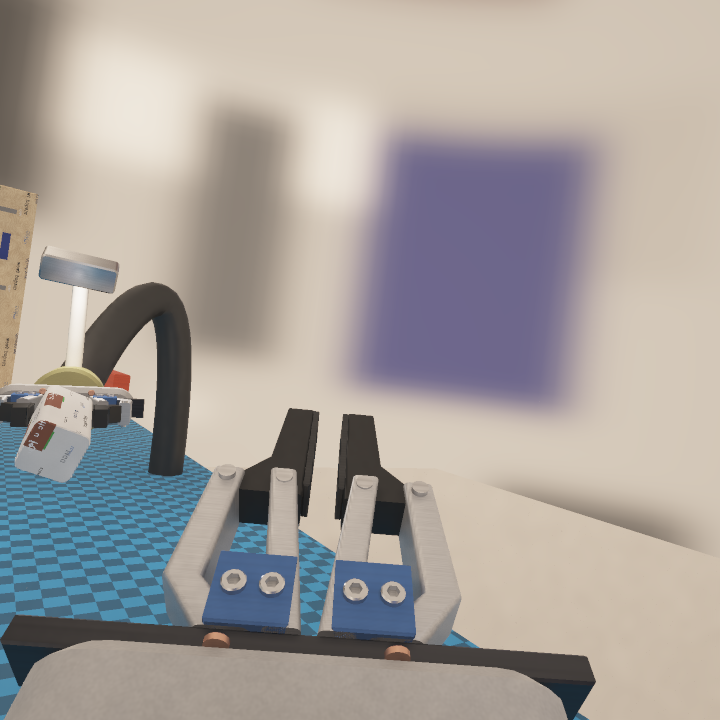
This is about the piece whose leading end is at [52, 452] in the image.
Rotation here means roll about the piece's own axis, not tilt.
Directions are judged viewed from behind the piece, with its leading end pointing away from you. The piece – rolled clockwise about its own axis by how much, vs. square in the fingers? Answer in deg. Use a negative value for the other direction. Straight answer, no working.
-22.6

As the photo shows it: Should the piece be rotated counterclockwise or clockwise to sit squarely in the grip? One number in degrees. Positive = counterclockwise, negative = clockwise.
22.6
